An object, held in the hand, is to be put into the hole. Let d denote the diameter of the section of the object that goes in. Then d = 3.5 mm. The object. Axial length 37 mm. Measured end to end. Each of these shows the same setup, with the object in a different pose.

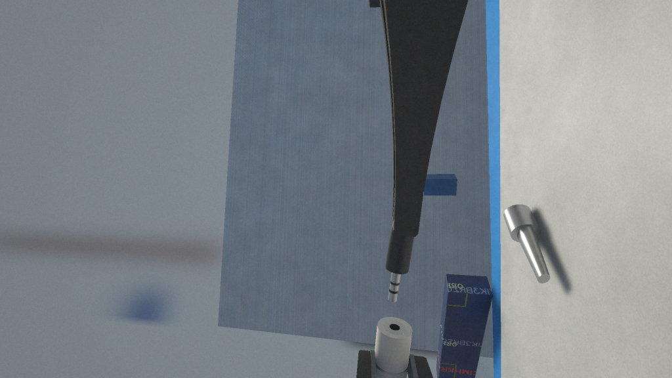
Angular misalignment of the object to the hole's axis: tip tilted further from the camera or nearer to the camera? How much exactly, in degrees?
0.8° further
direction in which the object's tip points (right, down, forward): [-0.10, 0.97, 0.20]
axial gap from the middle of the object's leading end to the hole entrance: 10.9 mm

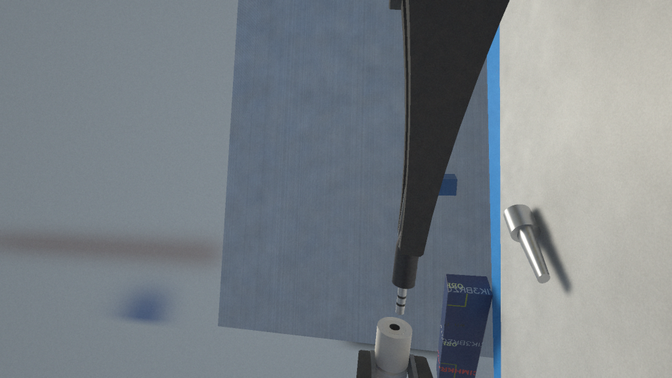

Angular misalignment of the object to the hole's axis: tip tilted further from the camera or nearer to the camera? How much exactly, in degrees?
3.6° further
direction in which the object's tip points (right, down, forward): [-0.05, 0.97, 0.24]
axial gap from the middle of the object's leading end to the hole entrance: 4.7 mm
